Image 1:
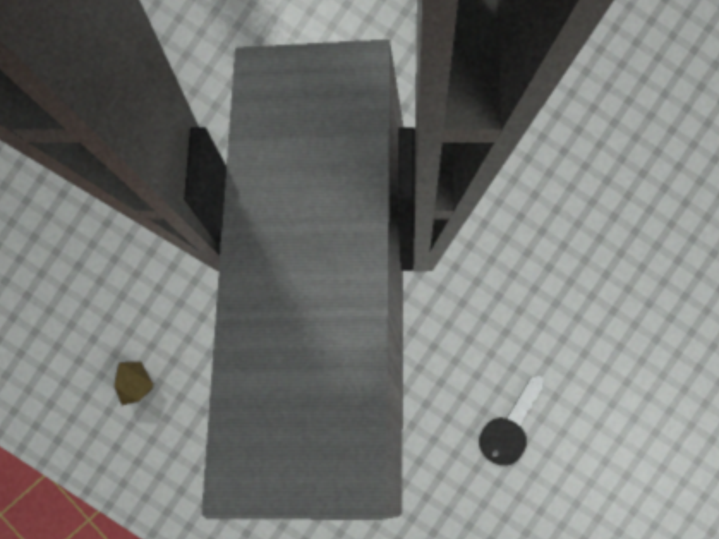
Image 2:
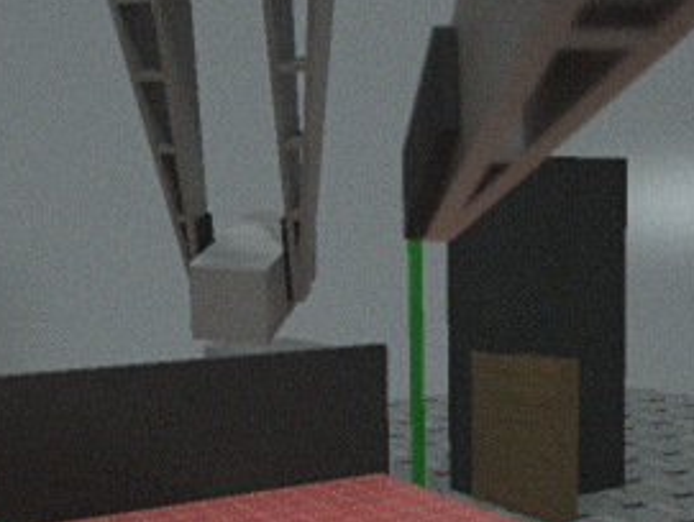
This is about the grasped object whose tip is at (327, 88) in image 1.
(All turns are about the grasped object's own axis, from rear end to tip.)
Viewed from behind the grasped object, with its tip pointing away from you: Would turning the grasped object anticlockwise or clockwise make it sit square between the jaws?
Clockwise

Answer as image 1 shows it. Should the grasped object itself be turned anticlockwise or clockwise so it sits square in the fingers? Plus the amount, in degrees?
Clockwise, 5 degrees

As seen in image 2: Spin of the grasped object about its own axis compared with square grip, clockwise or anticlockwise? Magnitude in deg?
Clockwise, 5 degrees

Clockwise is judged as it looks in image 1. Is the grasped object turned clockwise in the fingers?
No

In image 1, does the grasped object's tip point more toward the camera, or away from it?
Away
